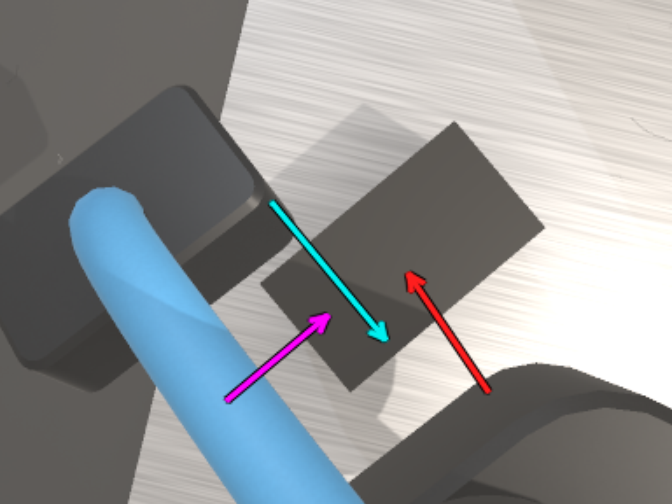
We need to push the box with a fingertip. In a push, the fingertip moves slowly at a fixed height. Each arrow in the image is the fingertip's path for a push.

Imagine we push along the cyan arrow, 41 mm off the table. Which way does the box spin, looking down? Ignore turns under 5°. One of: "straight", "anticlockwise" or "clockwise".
anticlockwise
